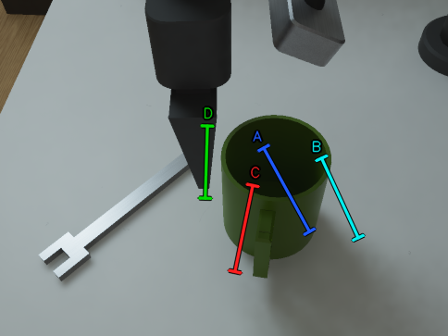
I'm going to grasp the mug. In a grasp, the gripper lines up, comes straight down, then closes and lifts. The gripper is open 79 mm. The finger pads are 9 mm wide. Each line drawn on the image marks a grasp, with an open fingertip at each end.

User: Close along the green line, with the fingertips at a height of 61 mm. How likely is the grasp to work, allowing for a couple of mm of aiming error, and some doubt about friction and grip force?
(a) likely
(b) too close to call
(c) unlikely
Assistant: c
